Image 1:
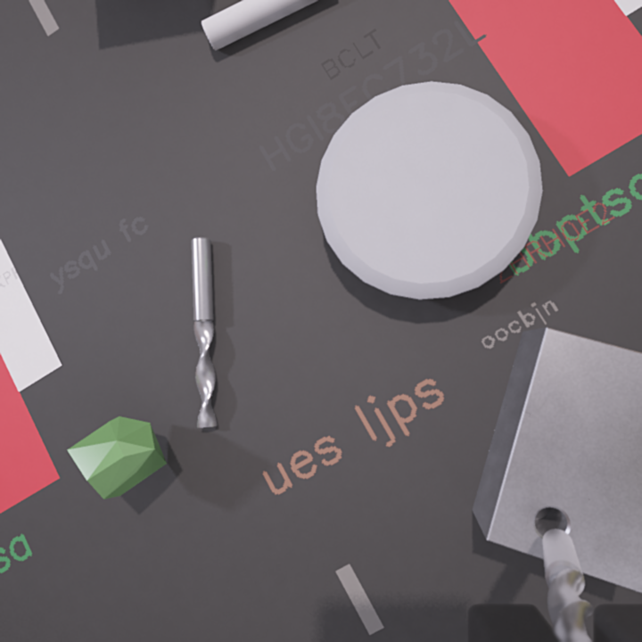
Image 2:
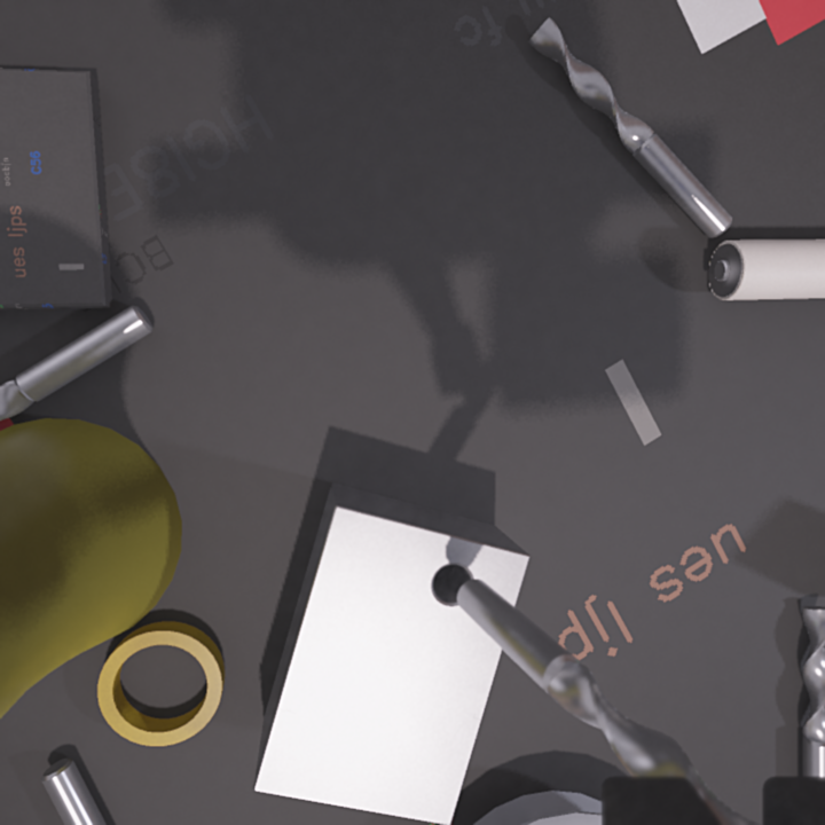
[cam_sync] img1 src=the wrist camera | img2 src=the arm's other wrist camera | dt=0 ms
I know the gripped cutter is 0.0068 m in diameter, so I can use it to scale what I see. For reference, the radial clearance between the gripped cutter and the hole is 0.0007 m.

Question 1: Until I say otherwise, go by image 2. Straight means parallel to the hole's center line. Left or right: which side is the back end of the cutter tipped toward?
Right

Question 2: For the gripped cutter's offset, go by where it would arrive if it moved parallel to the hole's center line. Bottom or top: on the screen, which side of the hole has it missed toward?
top

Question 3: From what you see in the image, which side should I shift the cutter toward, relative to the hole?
The left

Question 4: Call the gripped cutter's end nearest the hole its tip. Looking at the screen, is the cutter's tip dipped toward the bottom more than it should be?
No

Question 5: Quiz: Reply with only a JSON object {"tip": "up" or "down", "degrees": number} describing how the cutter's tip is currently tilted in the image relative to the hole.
{"tip": "up", "degrees": 6}

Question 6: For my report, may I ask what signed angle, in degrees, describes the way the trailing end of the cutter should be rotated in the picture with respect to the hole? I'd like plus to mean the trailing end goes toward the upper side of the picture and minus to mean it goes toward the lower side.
+6°
